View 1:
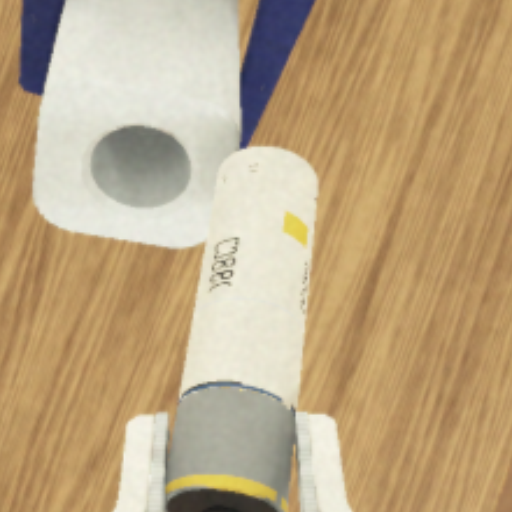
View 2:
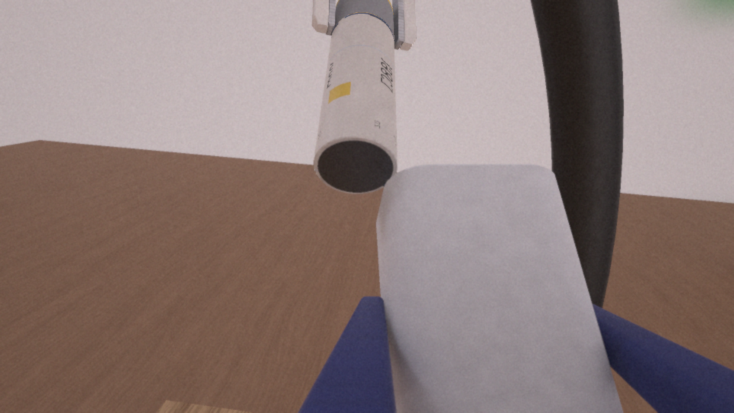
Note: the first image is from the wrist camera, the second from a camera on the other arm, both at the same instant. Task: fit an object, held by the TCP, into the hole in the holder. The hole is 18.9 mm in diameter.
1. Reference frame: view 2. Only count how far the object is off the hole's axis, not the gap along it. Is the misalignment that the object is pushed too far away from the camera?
No
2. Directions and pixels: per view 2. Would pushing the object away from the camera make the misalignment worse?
No
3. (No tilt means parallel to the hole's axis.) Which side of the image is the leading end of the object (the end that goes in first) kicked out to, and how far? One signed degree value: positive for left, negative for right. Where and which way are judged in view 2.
3°
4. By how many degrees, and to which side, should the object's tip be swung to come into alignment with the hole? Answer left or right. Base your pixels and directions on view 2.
3 degrees, right
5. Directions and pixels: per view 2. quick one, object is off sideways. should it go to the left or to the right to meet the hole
to the right
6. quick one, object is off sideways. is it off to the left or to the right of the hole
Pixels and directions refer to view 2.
to the left
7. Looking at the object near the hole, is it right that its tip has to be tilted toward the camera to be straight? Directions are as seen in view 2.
No
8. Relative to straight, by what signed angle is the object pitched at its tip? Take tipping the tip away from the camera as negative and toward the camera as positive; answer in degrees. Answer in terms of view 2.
+12°
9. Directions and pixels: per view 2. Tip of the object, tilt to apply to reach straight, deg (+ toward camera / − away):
-12°
